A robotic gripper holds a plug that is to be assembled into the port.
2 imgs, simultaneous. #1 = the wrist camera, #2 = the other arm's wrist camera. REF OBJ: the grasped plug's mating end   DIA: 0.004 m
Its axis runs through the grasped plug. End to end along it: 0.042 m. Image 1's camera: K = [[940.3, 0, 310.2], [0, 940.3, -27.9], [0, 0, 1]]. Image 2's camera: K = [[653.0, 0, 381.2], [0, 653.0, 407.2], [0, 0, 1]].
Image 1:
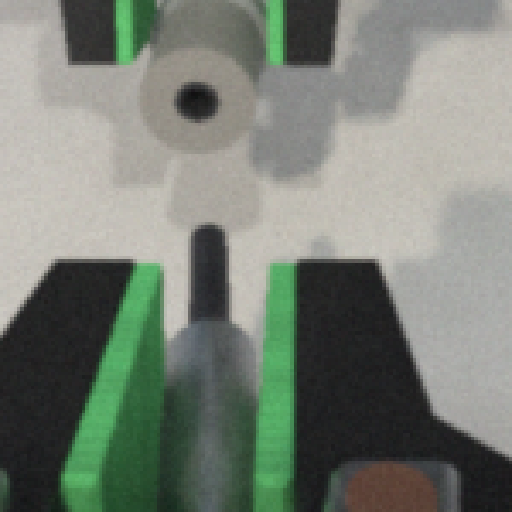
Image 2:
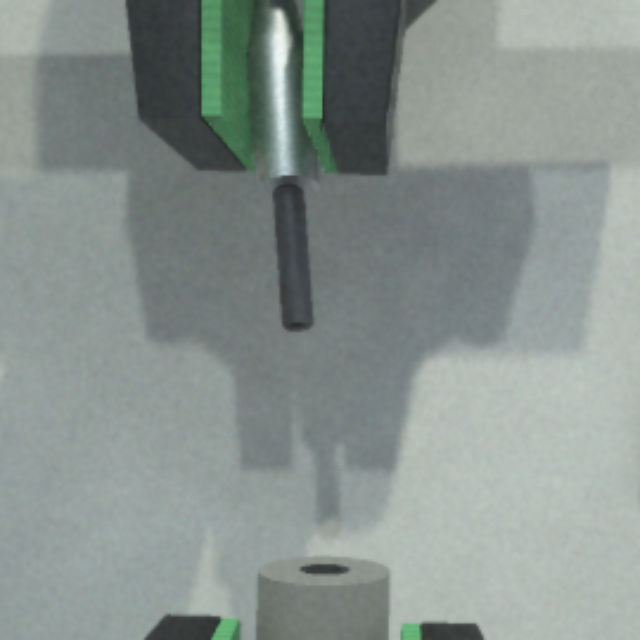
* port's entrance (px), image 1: (197, 102)
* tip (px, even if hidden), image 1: (208, 236)
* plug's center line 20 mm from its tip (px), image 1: (210, 372)
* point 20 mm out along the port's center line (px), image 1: (178, 180)
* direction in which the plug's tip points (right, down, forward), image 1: [-0.11, -0.33, 0.94]
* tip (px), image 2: (298, 329)
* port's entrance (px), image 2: (324, 569)
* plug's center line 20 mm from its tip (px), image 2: (287, 172)
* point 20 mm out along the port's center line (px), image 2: (329, 406)
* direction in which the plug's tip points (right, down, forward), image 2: [0.07, 1.00, -0.03]
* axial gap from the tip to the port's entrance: 29.5 mm
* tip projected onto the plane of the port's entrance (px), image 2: (290, 566)
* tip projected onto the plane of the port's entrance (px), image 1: (229, 108)
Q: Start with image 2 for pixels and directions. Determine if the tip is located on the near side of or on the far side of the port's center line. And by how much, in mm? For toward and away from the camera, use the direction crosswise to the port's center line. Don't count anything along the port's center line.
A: 1.5 mm to the far side
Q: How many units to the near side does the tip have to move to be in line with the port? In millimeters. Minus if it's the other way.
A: +1.5
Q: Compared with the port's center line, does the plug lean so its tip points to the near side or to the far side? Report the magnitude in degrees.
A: 1° to the near side
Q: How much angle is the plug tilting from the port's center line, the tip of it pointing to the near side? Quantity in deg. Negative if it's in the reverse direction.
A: +1
